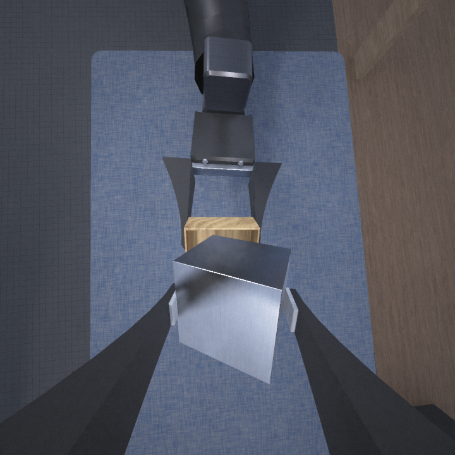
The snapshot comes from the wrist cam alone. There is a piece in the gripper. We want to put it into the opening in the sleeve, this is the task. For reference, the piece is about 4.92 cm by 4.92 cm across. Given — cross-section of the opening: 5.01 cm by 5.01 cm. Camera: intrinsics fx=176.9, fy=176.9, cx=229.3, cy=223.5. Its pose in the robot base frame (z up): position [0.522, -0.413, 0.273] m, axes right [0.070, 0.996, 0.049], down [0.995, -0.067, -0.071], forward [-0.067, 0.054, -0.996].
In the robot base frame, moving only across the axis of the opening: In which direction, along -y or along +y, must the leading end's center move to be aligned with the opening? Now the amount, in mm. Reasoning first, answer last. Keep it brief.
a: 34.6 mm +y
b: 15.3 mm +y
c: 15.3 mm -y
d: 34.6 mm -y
Move right ≈ -15.1 mm, along [-0.09, 1.00, 0.04]
Move to the far side ≈ -2.0 mm, along [0.91, 0.10, -0.41]
y: -15.1 × 1.0 + -2.0 × 0.1 = -15.3 mm
Answer: c

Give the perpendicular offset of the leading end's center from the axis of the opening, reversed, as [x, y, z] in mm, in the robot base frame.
[-0.5, -15.2, 0.2]

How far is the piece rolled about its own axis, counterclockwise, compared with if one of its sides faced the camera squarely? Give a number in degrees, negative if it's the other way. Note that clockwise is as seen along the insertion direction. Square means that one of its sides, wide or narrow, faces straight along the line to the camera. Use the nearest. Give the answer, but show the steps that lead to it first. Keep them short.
Across its leading end, its midline runs from [213, 267] to [286, 286]
Square to the camera, that would run from [215, 256] to [281, 299]
So it's rolled about 23° counterclockwise
Answer: 23

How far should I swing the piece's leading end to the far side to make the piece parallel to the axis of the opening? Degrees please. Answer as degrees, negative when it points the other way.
-8

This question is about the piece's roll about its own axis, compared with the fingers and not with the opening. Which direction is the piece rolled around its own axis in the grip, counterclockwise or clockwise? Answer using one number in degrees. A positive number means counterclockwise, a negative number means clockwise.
0

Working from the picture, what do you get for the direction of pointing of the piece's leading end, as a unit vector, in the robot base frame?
[-0.29, 0.46, -0.84]

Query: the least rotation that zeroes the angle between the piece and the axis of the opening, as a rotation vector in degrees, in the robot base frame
[-25, 5, 11]

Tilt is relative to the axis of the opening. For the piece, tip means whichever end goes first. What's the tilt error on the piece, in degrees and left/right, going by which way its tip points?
26° right

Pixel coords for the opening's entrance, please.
[222, 261]

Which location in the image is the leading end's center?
[246, 276]

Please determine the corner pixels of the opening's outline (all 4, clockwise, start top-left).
[185, 230], [258, 230], [252, 288], [189, 289]

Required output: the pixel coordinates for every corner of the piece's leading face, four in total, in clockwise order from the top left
[212, 234], [291, 248], [281, 319], [213, 297]

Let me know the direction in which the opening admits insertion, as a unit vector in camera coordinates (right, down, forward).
[-0.07, -0.35, 0.94]

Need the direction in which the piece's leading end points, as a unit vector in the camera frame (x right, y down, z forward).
[0.39, -0.26, 0.88]

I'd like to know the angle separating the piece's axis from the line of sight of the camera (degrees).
36°

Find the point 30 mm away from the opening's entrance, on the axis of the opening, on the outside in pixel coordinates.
[223, 289]

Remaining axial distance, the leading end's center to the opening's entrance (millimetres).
19.1 mm

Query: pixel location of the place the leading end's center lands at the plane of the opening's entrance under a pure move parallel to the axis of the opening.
[242, 260]
